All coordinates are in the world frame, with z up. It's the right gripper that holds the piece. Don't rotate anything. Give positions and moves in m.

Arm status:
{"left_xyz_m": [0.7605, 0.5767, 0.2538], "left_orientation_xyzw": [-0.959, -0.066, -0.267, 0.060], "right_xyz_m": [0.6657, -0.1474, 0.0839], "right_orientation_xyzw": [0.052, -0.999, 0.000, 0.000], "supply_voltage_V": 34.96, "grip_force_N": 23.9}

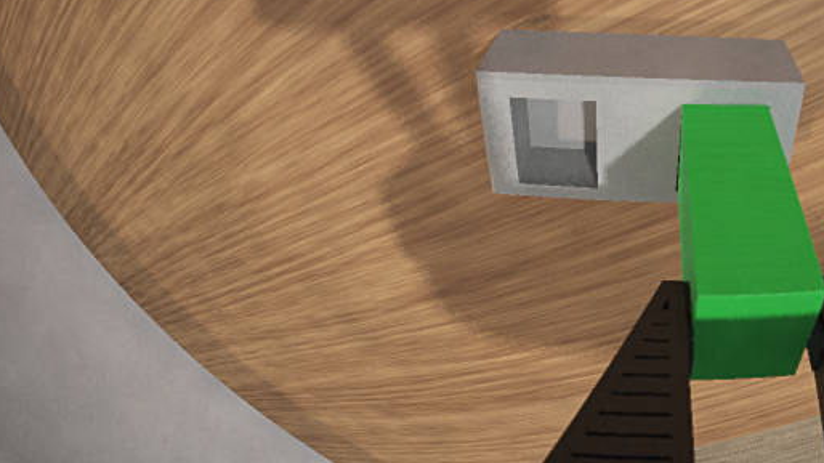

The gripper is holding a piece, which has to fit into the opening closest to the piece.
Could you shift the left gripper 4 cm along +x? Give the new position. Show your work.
Now at [0.7605, 0.5767, 0.2538]
Move by [0.0400, 0.0000, 0.0000]
x: 0.7605 + 0.0400 = 0.8005
y: 0.5767 + 0.0000 = 0.5767
z: 0.2538 + 0.0000 = 0.2538
Final answer: [0.8005, 0.5767, 0.2538]
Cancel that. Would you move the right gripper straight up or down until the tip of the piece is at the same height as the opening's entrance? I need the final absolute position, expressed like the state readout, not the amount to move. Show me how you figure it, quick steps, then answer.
Now at [0.6657, -0.1474, 0.0839]
Move by [0.0000, 0.0000, -0.0002]
x: 0.6657 + 0.0000 = 0.6657
y: -0.1474 + 0.0000 = -0.1474
z: 0.0839 - 0.0002 = 0.0837
Final answer: [0.6657, -0.1474, 0.0837]
